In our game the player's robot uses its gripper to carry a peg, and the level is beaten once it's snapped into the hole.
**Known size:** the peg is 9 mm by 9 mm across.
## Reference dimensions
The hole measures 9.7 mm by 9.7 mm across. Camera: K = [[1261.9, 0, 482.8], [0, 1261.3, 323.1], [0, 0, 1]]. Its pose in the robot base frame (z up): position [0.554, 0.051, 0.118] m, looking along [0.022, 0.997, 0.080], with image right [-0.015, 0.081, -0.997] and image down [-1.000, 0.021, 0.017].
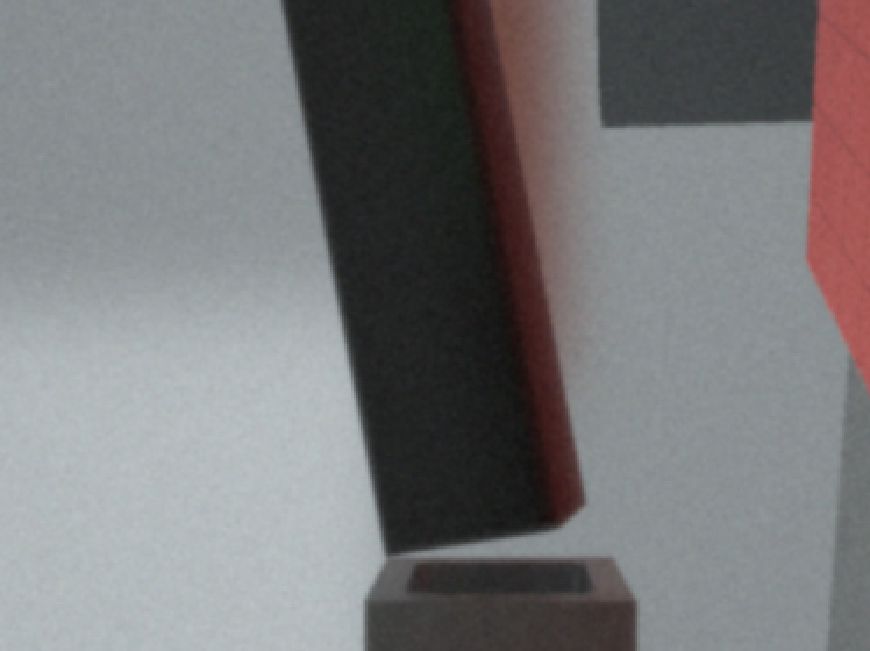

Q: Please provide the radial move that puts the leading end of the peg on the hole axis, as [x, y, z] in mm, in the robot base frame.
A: [0.0, 2.9, -0.3]
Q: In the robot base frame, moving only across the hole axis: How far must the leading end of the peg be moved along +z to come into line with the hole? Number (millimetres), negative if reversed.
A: -0.3
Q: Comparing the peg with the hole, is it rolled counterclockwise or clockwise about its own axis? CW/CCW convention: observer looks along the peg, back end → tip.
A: Clockwise
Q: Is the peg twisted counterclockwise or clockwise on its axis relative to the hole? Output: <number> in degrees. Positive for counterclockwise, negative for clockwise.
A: -14
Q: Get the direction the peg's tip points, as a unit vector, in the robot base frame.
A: [-0.99, 0.00, -0.17]
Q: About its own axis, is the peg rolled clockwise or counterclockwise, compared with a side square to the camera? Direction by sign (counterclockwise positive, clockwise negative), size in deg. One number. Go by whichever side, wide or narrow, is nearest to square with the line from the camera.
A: -16
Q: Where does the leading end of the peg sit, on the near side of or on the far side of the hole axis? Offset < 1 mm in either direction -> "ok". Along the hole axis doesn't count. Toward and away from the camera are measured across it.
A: Near side
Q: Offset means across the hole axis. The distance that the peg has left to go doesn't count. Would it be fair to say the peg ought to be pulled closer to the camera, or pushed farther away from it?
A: pushed
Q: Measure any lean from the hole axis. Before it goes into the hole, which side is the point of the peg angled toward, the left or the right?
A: It's angled toward the right.
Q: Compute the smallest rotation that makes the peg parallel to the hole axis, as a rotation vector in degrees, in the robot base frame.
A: [0, 11, 0]
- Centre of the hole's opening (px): [499, 576]
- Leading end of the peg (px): [489, 528]
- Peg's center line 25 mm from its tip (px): [400, 56]
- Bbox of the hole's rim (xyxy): [403, 561, 597, 594]
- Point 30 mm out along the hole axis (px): [498, 22]
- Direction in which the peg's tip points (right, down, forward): [0.19, 0.98, -0.03]
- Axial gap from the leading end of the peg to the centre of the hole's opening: 3.0 mm
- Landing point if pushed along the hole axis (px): [490, 586]
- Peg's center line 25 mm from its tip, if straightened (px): [489, 46]
